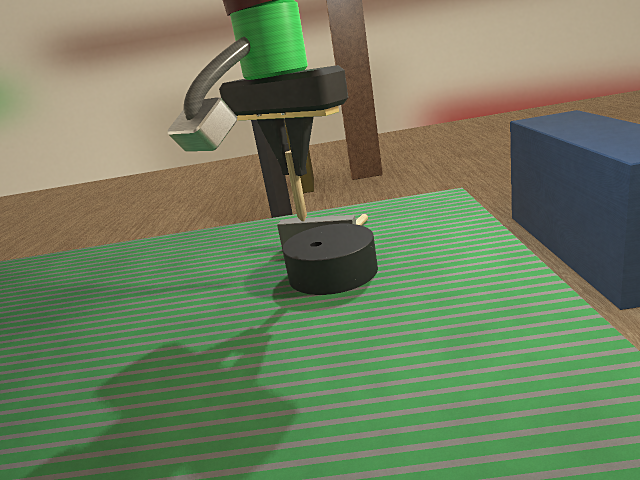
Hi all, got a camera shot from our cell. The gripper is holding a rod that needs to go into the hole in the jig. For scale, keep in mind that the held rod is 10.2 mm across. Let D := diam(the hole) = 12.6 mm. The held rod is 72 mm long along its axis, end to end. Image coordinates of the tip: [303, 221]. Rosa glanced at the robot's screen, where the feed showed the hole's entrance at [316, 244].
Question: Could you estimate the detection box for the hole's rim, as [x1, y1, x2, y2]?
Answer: [310, 241, 321, 246]

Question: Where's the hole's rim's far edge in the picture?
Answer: [315, 242]

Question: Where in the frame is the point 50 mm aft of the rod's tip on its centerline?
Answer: [294, 173]

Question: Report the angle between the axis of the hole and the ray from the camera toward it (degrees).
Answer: 68°

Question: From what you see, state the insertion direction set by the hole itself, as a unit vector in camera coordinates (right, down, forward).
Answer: [0.16, 0.92, 0.36]

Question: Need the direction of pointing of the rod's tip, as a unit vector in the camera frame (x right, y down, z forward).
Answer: [0.16, 0.92, 0.36]

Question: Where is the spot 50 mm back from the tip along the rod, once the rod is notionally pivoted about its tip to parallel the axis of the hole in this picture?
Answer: [294, 173]

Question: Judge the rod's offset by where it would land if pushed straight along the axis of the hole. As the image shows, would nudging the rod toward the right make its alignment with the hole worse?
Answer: No

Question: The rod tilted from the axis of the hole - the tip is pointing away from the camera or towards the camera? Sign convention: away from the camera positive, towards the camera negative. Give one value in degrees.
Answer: 0

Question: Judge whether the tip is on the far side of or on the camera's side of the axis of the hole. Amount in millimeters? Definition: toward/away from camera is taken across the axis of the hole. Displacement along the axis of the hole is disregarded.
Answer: Unclear from this view: probably between 13.0 mm to the camera's side and 1.0 mm to the camera's side. I'd look again from closer, or from another side.
